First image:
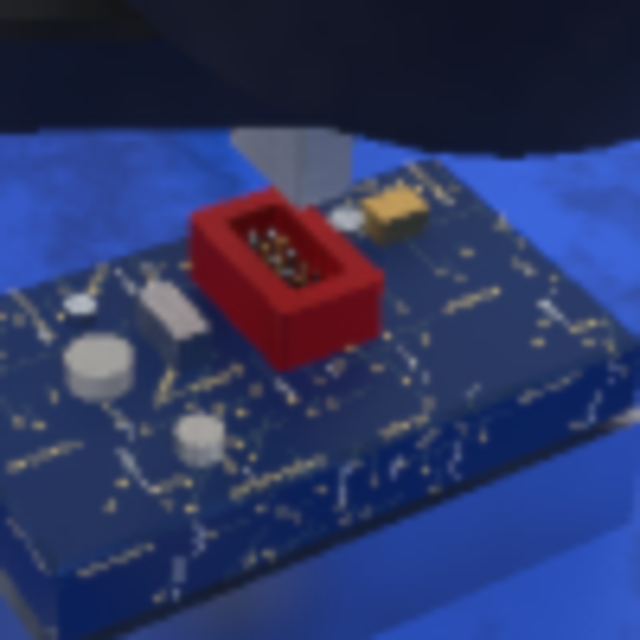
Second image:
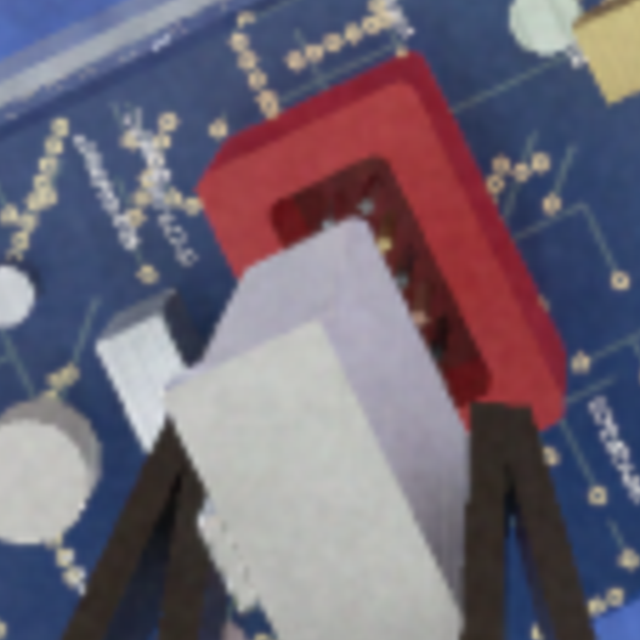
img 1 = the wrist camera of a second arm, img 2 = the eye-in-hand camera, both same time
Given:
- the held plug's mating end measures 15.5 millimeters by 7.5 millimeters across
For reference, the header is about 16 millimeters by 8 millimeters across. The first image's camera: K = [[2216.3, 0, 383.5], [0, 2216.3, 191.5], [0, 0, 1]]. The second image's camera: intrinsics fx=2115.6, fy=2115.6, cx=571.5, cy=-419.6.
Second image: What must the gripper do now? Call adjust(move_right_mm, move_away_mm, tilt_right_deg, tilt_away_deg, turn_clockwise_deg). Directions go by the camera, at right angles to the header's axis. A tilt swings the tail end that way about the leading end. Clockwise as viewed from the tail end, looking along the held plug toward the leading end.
adjust(0.0, -0.1, 0, 0, 0)

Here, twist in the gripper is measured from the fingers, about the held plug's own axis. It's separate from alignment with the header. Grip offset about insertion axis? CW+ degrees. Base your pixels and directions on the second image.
-26°

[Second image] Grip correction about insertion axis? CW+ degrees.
+26°
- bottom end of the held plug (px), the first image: (289, 168)
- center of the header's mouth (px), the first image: (285, 245)
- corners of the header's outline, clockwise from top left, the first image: (222, 220), (278, 202), (349, 271), (291, 291)
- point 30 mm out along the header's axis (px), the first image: (297, 31)
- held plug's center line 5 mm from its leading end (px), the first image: (291, 133)
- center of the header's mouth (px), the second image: (380, 298)
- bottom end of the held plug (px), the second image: (361, 369)
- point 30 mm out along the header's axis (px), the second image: (320, 515)
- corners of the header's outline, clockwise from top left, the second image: (262, 207), (382, 149), (498, 389), (378, 447)
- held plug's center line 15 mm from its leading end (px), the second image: (330, 484)
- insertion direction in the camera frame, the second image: [0.00, 0.01, 1.00]
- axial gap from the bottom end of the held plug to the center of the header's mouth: 11.3 mm
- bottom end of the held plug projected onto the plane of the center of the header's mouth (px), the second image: (380, 300)
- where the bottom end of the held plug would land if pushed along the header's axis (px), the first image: (285, 246)
